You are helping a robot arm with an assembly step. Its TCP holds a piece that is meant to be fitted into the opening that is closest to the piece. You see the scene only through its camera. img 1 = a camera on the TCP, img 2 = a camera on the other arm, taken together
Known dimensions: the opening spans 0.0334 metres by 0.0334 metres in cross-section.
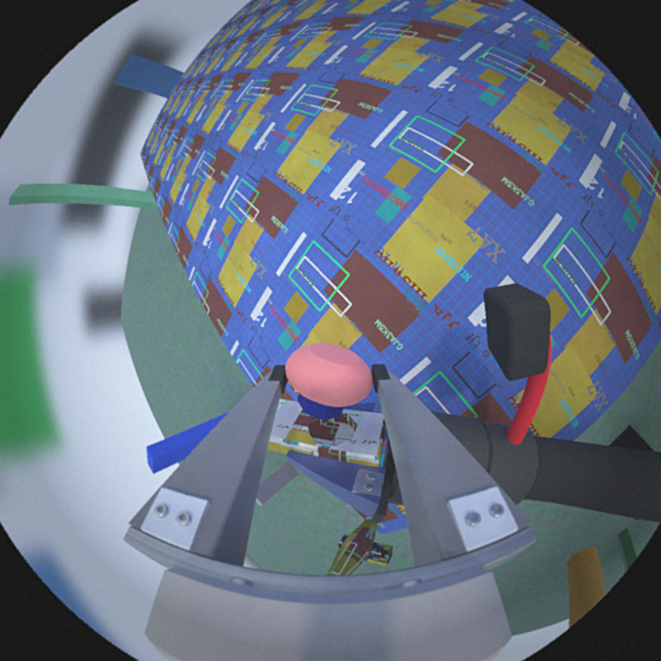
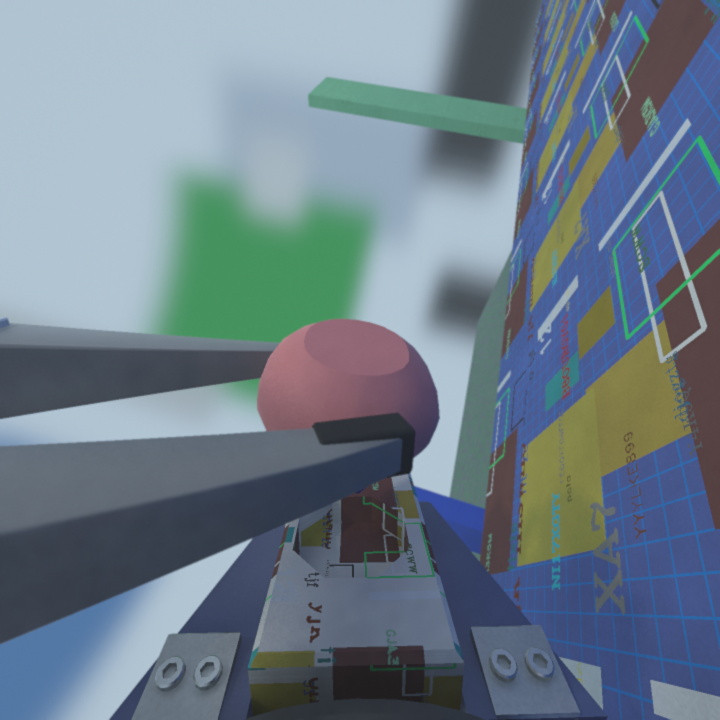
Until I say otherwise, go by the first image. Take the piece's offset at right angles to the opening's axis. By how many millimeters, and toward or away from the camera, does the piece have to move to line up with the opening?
1.4 mm away from the camera.
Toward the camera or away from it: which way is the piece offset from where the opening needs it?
Toward
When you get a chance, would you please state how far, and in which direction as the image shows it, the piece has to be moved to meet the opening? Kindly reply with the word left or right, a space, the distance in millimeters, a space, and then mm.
right 6.1 mm
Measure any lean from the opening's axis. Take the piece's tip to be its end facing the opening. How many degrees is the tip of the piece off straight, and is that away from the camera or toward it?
3°, toward the camera
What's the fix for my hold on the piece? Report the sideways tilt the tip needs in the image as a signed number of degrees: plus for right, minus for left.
17°
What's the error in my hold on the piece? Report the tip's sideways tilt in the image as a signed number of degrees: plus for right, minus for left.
-17°
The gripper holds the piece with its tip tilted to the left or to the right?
The tip is tilted to the left.
